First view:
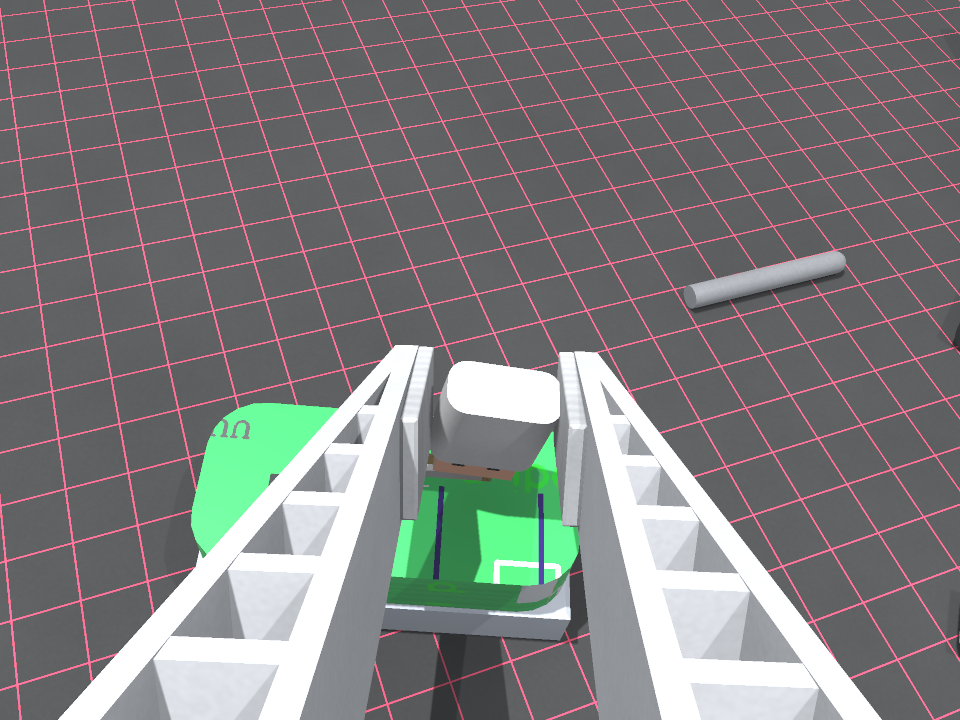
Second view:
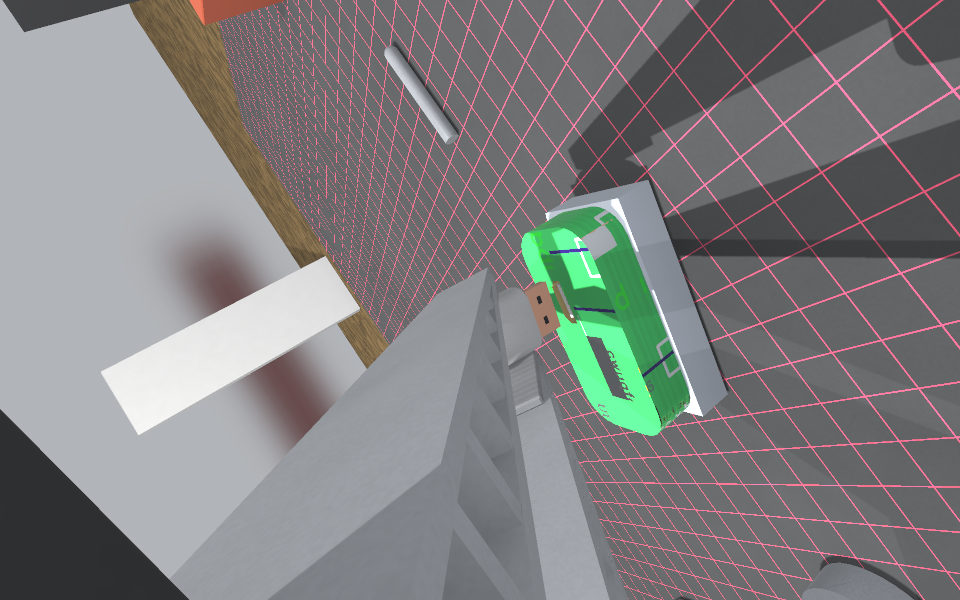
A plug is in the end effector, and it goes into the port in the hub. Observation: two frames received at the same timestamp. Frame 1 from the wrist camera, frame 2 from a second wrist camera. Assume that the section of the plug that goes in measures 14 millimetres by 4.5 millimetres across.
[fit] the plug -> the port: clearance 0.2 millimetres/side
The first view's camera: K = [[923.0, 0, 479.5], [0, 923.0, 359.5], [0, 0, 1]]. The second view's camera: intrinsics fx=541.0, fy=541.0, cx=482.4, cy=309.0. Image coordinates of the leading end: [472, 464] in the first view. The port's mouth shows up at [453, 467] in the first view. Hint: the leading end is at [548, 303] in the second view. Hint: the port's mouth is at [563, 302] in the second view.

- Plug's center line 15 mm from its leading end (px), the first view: [489, 427]
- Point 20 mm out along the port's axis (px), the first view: [461, 410]
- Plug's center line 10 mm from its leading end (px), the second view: [522, 318]
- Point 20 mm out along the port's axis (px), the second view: [511, 337]
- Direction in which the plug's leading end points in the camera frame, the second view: [0.78, -0.41, 0.46]
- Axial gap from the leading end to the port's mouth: 6.0 mm
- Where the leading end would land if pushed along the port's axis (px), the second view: [564, 293]
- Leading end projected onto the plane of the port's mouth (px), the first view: [469, 480]
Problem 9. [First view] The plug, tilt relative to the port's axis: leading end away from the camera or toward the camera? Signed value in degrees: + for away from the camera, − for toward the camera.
+4
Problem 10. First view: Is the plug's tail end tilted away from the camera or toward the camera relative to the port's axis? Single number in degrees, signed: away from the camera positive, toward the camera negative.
-4
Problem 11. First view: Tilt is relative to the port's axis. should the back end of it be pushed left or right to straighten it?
left
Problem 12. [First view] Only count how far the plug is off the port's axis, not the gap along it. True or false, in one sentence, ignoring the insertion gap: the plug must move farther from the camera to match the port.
True, it must move farther from the camera.
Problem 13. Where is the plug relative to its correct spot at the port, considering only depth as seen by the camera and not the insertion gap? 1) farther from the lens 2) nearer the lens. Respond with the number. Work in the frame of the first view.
2
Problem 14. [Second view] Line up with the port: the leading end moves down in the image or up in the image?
Down
